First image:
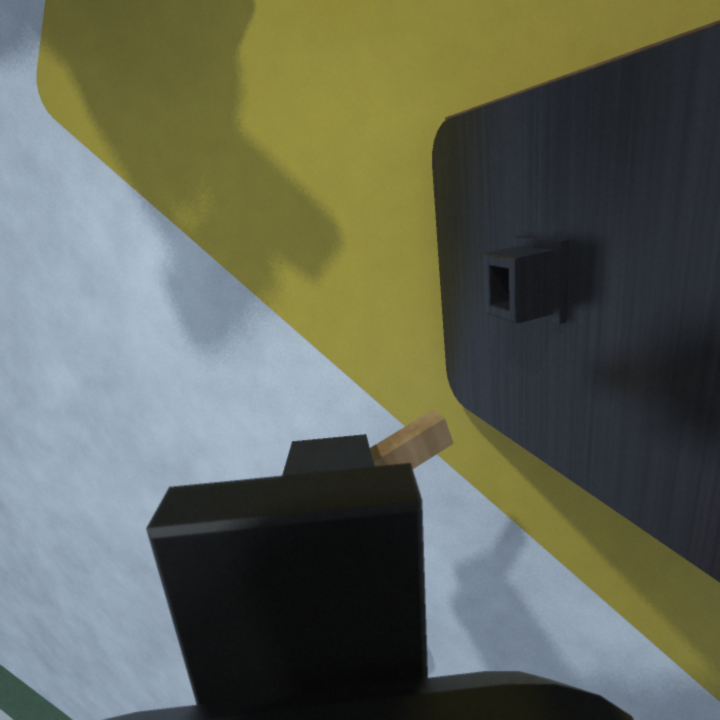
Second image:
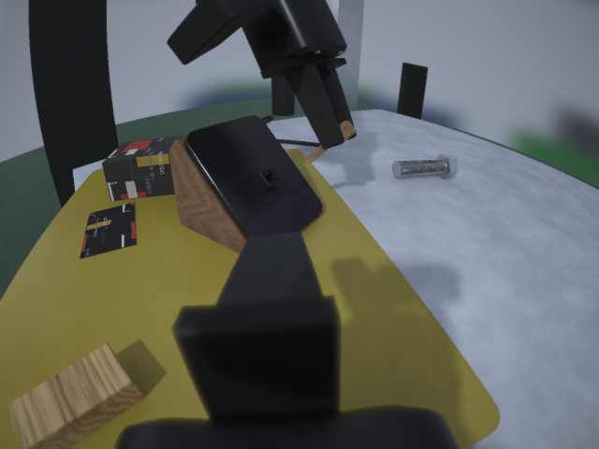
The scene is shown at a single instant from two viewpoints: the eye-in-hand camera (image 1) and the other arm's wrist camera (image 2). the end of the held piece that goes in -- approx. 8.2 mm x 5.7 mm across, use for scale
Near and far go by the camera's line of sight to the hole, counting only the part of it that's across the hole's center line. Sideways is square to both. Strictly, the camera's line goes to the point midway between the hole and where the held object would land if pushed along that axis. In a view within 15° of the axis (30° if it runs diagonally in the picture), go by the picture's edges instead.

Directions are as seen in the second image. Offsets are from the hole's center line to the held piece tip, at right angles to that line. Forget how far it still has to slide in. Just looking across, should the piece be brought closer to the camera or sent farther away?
closer
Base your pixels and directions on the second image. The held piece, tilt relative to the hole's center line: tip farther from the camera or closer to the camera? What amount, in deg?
14.3° closer
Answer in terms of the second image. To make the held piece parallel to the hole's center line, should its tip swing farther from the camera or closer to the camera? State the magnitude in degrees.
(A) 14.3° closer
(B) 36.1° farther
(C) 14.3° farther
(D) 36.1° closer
C
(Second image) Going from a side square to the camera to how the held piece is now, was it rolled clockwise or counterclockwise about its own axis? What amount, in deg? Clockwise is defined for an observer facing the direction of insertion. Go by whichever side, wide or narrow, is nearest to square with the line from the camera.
Unclear from this view: somewhere between 31.0° clockwise and 2.0° counterclockwise. I'd look again from closer, or from another side.
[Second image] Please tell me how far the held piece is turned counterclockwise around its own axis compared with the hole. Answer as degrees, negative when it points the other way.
0.0
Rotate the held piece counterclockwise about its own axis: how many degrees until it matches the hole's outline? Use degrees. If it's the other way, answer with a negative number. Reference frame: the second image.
0.0
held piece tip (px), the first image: [443, 426]
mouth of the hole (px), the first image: [498, 287]
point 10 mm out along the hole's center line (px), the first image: [461, 296]
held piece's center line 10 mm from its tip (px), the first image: [411, 446]
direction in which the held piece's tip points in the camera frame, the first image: [0.85, -0.47, 0.22]
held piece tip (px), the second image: [308, 160]
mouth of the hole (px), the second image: [270, 176]
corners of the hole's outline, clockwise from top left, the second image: [264, 175], [271, 171], [276, 178], [269, 182]
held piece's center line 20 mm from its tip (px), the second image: [326, 145]
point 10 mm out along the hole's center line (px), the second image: [277, 170]
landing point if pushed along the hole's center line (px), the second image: [297, 168]
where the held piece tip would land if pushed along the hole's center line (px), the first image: [490, 410]
